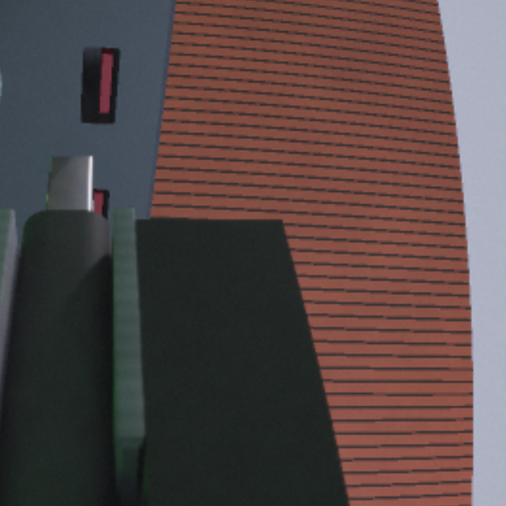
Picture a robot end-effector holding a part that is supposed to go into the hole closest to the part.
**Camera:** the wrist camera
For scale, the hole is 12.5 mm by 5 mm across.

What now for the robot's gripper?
Swing the part's back end 4° away from the camera, pivoting on its leading end. Twist it 3° clockwise, as seen from its back end. Shift the part 3 mm right and 1 mm away from the camera. Then guide it straight in.

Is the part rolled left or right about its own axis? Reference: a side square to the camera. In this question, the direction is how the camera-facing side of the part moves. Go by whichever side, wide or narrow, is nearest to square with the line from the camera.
Left
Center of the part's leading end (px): (72, 200)
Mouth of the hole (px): (99, 86)
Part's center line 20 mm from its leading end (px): (66, 327)
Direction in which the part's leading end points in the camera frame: [0.01, -0.67, 0.74]
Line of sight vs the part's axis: 35°
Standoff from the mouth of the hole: 27 mm
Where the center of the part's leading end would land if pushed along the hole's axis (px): (78, 80)
